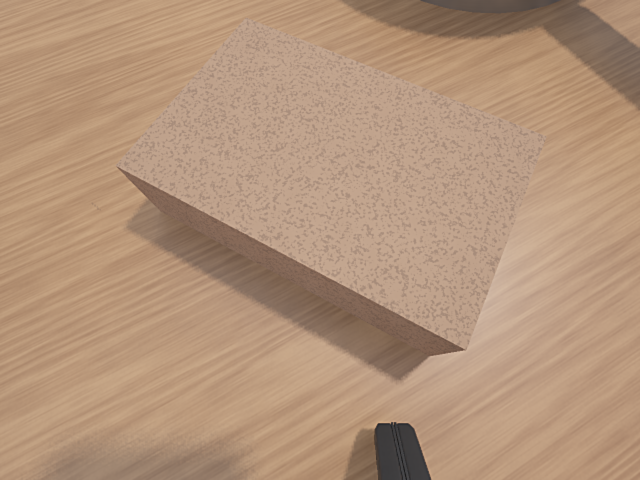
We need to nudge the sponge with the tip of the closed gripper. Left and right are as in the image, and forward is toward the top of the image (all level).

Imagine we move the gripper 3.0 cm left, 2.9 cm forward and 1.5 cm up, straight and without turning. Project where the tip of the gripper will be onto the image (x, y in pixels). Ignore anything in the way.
(275, 305)

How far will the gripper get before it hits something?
All the way

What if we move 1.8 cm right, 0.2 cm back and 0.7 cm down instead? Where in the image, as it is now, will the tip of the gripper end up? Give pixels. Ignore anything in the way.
(455, 434)

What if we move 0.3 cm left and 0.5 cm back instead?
(381, 452)

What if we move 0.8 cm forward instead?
(390, 392)

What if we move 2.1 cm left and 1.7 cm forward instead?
(313, 356)
